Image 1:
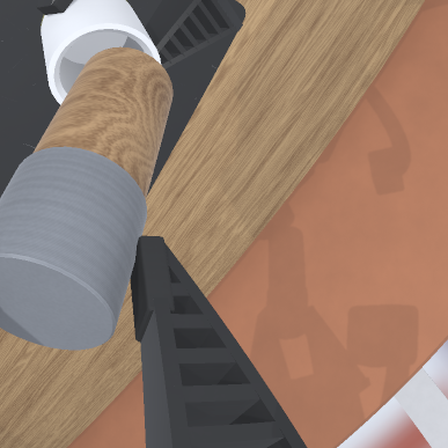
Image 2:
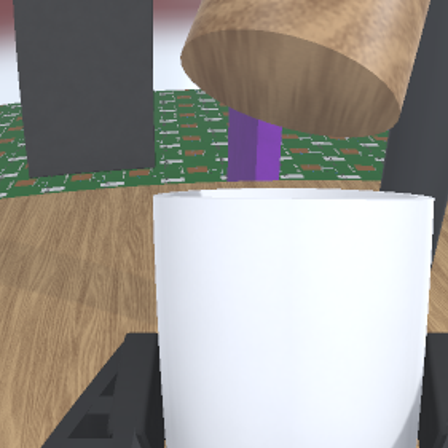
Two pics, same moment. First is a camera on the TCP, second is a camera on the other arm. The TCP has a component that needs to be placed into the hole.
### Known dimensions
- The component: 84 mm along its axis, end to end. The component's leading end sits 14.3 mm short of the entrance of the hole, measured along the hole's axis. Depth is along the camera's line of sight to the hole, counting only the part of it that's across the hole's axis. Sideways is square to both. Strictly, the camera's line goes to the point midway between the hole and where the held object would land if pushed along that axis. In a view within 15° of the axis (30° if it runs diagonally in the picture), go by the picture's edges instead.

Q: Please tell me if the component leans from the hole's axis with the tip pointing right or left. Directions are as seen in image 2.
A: left

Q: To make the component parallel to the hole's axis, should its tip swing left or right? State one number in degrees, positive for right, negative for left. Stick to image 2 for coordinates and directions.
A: 15

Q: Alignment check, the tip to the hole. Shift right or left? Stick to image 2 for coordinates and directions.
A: right

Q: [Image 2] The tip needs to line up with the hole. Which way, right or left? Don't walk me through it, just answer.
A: right
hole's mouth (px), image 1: (105, 74)
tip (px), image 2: (288, 89)

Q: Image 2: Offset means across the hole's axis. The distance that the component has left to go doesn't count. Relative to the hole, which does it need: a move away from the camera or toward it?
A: away
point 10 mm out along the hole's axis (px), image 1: (110, 89)
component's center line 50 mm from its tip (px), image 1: (83, 191)
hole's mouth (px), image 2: (293, 192)

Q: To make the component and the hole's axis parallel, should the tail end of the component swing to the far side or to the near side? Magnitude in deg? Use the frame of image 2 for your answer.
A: near side, 18 deg

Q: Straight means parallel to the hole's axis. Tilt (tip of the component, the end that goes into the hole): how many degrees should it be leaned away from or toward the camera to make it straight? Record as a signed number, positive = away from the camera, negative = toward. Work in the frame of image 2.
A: 18°
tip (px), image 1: (125, 89)
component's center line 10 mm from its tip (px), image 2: (308, 29)
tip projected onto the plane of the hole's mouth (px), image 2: (287, 193)
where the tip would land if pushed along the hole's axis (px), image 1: (117, 67)
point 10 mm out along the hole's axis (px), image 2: (294, 123)

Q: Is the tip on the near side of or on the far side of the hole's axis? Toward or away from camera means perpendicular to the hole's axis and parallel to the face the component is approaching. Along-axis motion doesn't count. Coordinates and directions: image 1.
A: near side

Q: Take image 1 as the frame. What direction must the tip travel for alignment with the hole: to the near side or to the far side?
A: far side

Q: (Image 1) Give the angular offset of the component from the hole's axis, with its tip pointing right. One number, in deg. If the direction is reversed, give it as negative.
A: 22
